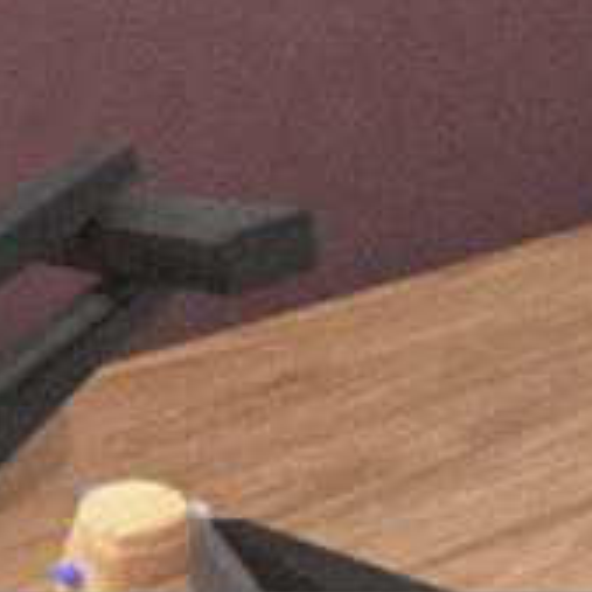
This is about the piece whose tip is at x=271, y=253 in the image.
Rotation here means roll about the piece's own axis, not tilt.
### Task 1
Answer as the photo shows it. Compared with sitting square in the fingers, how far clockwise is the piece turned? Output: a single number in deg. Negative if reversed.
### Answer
18
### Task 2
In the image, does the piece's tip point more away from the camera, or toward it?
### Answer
toward
